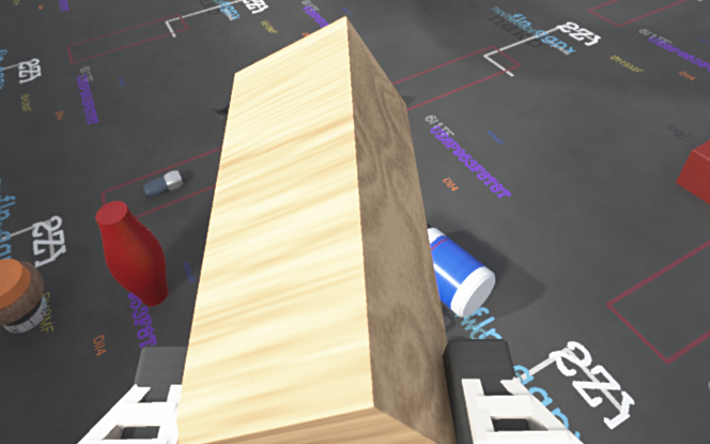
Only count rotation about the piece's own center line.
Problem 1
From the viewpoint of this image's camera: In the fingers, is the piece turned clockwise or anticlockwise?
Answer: anticlockwise
